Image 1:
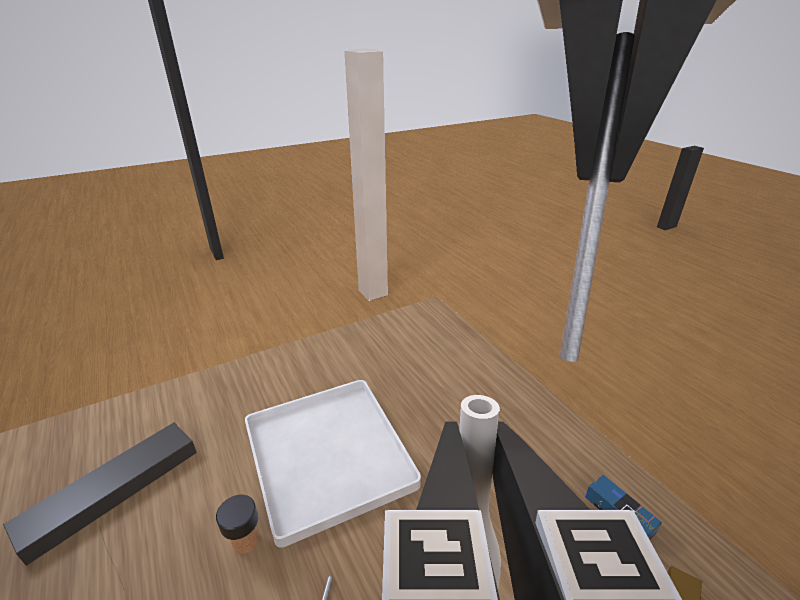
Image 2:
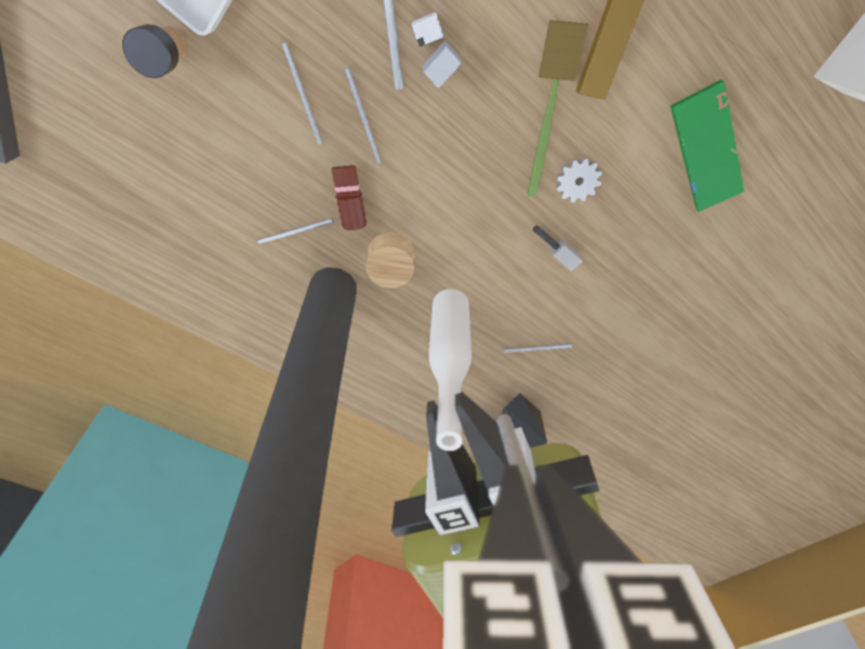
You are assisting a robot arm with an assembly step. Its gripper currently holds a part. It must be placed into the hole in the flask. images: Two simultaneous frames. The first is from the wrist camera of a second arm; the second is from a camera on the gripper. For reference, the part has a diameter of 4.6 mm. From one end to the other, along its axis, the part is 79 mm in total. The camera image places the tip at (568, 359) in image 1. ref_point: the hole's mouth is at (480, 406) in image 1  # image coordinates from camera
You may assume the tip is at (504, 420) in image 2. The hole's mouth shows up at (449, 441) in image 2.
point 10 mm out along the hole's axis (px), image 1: (483, 371)
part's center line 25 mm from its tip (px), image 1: (585, 261)
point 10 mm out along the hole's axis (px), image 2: (449, 461)
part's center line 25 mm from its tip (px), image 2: (514, 452)
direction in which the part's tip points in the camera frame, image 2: [0.03, -0.17, 0.98]
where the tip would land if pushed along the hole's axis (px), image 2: (502, 406)
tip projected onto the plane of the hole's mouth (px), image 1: (564, 384)

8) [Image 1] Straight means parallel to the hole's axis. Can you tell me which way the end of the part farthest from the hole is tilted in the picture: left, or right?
Right

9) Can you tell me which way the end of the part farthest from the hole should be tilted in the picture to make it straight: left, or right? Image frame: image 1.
Left

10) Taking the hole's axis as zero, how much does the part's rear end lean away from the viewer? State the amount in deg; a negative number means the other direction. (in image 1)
21

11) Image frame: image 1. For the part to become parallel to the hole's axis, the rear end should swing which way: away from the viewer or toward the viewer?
toward

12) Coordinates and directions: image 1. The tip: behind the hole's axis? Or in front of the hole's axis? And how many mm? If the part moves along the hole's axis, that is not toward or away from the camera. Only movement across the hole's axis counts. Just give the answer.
behind, 16.0 mm

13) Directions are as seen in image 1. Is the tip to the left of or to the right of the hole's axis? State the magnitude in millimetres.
right, 19.3 mm

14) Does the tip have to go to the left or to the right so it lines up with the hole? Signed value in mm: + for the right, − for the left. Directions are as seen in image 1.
-19.3
